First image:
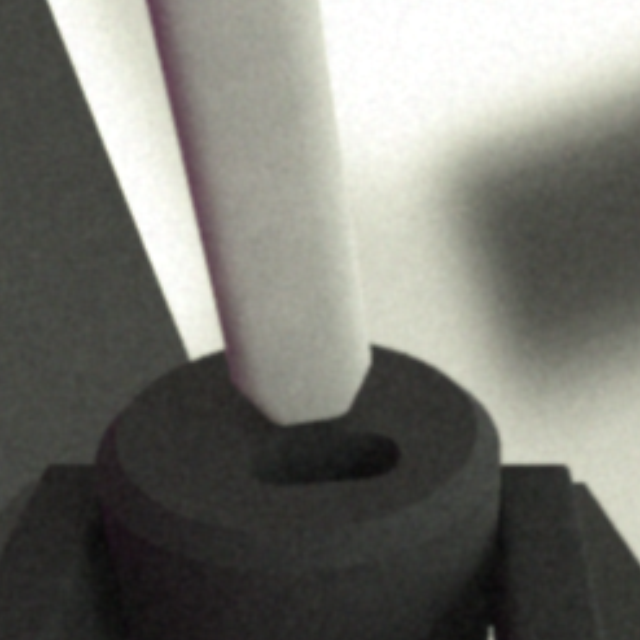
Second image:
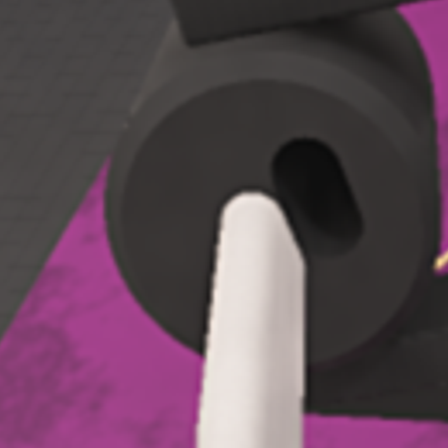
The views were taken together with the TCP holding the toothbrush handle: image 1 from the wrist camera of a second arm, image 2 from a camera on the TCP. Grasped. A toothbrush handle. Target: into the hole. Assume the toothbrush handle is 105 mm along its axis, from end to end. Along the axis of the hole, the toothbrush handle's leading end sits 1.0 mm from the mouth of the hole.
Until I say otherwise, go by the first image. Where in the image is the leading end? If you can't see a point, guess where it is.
x=309, y=409
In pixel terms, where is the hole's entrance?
x=322, y=457
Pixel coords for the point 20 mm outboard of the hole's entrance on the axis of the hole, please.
x=310, y=219
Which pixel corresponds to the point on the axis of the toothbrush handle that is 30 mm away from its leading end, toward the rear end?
x=239, y=34
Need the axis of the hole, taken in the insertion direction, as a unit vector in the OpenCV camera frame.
[-0.01, 0.79, 0.61]
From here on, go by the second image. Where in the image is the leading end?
x=266, y=227
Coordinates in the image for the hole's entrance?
x=317, y=198
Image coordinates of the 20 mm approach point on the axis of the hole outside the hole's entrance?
x=307, y=280
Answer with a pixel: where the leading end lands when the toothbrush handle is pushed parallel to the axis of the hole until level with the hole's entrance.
x=266, y=223
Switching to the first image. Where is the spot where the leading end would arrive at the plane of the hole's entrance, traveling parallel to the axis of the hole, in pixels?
x=309, y=420
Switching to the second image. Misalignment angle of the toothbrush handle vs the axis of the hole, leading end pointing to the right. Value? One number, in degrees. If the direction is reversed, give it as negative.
-3
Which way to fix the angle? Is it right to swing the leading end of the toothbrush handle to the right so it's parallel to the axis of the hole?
yes
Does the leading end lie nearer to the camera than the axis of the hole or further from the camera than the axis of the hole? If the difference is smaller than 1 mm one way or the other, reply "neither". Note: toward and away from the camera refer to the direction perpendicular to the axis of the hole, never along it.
further
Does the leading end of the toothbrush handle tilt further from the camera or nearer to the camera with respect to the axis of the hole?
nearer
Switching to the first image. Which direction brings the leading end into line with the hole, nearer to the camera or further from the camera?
nearer
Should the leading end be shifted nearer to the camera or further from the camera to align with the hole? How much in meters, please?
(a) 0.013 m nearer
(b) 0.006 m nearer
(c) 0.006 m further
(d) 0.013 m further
b
